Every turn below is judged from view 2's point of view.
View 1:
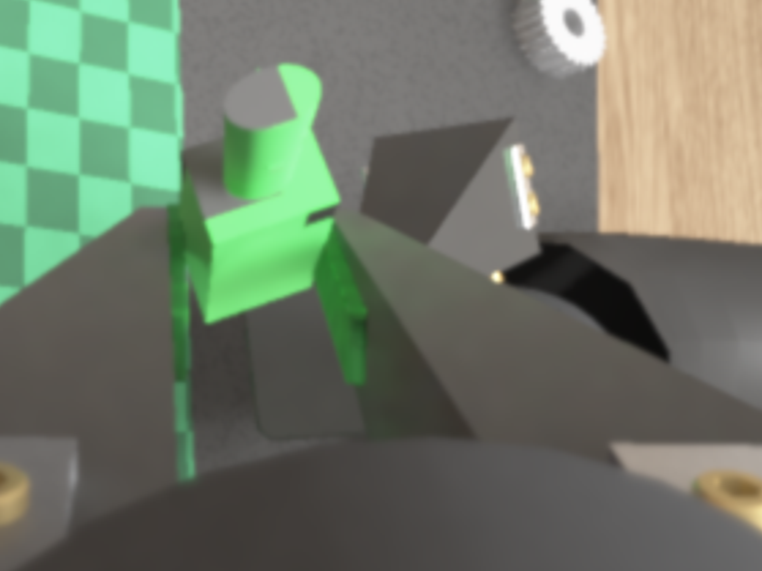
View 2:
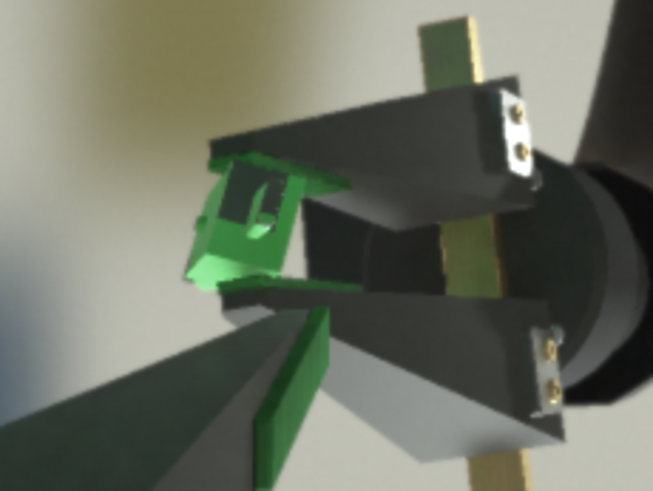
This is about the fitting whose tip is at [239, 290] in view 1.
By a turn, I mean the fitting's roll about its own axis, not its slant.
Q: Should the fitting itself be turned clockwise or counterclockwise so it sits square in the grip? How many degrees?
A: 20° counterclockwise
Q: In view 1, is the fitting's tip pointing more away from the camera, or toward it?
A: Away
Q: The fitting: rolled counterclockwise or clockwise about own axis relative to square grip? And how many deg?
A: 20° clockwise
